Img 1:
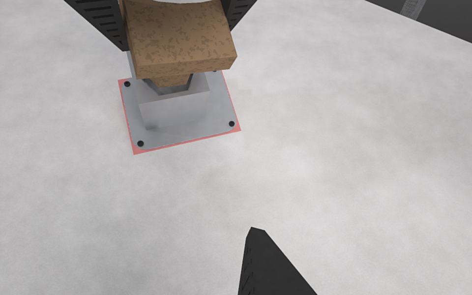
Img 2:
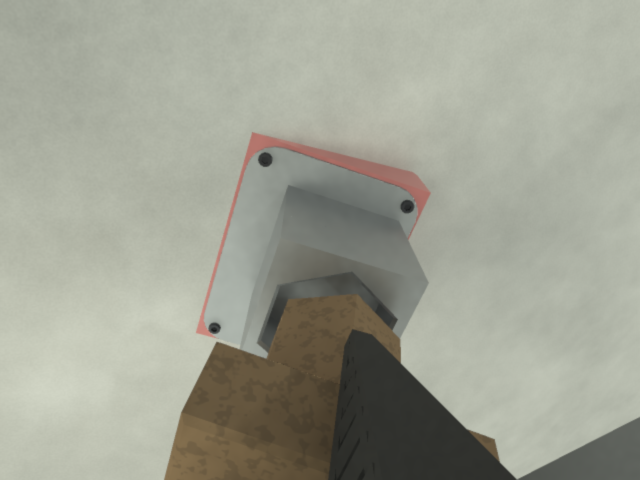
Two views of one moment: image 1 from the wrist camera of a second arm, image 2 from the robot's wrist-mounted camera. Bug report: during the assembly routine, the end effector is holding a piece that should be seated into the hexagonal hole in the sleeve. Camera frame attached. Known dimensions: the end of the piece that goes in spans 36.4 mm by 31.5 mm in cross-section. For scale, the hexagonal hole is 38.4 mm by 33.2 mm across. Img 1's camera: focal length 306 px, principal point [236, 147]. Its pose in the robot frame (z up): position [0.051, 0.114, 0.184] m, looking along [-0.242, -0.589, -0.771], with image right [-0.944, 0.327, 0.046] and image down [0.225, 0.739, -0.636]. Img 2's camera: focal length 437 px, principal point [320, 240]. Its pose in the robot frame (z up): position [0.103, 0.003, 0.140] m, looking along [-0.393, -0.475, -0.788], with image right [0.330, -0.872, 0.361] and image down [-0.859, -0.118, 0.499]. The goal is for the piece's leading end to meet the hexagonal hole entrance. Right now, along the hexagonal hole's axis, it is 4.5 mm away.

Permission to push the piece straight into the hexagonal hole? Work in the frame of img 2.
Not yet. Swing the piece's tail end 10° right and 4° towards the camera, pivoting on its leading end. Shift the piece 1.7 mm left and 0.7 mm towards the camera. Then guide it straight in.

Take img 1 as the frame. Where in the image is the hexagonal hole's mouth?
[167, 70]

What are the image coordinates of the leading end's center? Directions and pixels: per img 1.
[167, 64]

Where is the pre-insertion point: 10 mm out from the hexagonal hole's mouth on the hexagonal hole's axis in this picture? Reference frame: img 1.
[167, 61]

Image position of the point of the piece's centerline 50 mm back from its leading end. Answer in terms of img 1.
[177, 16]

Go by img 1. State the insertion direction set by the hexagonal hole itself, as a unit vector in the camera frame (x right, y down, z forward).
[-0.16, 0.33, 0.93]

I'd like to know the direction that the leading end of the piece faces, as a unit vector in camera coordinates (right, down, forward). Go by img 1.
[-0.32, 0.23, 0.92]

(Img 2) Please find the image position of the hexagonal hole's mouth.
[326, 331]

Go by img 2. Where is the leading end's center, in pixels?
[333, 343]

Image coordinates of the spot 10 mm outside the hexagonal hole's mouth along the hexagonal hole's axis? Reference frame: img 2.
[327, 354]

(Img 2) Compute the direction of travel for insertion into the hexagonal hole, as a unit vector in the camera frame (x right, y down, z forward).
[-0.02, -0.42, 0.91]

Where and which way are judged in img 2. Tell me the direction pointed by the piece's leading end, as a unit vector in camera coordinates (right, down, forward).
[0.14, -0.49, 0.86]

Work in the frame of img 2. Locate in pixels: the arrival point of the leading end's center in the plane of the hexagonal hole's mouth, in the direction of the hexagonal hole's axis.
[332, 332]

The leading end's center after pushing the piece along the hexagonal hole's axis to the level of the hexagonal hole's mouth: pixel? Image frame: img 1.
[167, 67]

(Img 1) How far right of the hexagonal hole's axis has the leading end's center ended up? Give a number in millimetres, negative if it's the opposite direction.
-0.3
